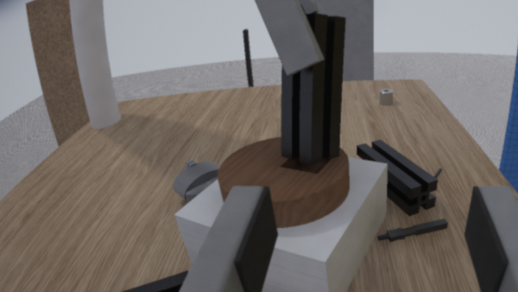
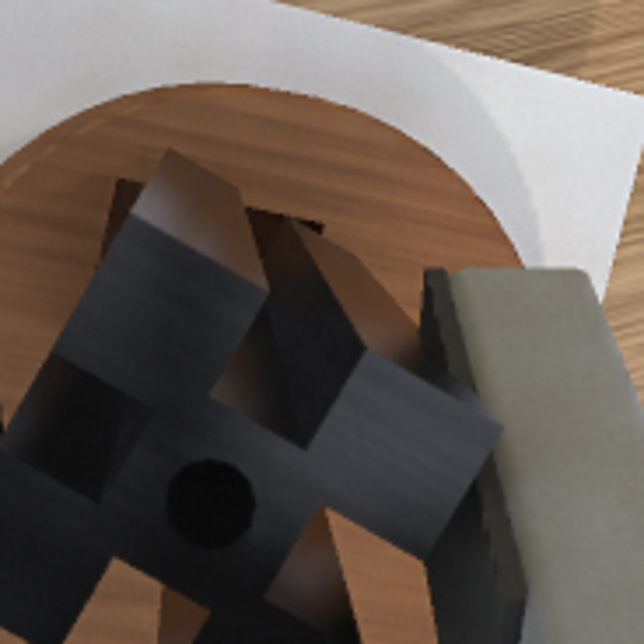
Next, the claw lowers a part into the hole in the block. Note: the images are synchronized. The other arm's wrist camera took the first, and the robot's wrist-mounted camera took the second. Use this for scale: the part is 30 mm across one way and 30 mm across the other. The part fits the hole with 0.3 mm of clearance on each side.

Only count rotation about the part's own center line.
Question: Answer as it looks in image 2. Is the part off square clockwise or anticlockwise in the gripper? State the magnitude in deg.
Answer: clockwise, 30.1°

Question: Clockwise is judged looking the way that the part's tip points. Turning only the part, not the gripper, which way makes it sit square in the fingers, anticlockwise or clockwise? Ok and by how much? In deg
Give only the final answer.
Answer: anticlockwise, 30.1°

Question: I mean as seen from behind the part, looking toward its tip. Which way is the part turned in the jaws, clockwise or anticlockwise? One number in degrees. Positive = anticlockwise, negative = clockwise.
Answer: -30.1
